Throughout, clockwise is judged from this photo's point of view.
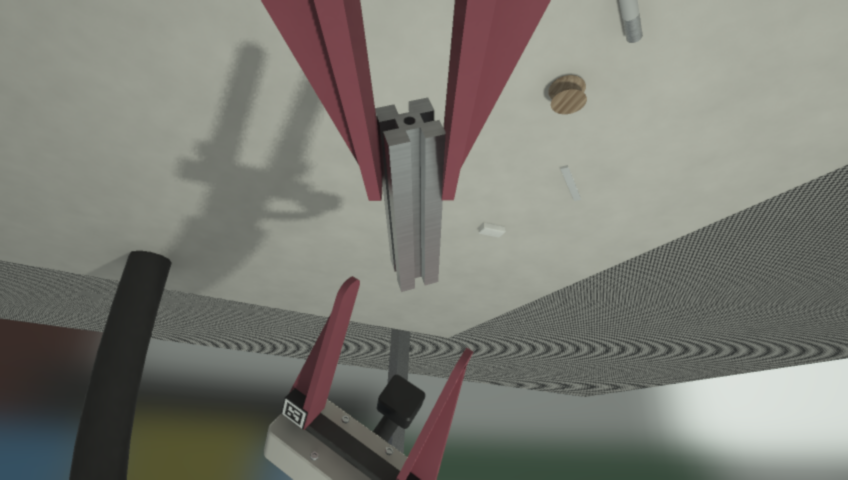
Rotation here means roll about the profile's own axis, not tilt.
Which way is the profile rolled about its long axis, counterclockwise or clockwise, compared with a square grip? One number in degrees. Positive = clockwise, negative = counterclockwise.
-17
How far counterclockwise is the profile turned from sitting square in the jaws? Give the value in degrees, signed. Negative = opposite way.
17
